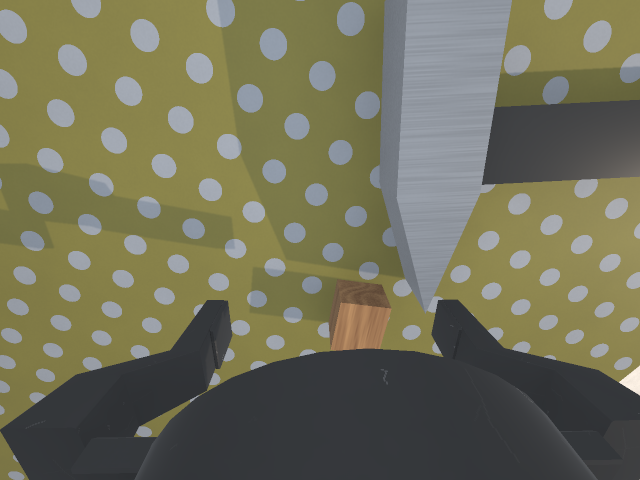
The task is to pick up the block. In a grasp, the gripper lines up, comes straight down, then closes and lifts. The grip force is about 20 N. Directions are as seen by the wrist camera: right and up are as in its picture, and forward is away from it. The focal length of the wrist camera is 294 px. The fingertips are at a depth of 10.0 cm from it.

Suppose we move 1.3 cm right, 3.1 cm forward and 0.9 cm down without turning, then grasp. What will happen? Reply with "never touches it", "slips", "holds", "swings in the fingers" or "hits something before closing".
holds

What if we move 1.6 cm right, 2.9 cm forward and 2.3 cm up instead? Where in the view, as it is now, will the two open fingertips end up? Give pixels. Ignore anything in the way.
(287, 246) and (445, 247)

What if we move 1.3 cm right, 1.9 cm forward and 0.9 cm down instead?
(276, 329) and (447, 328)

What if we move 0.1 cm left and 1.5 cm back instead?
(211, 332) and (451, 331)
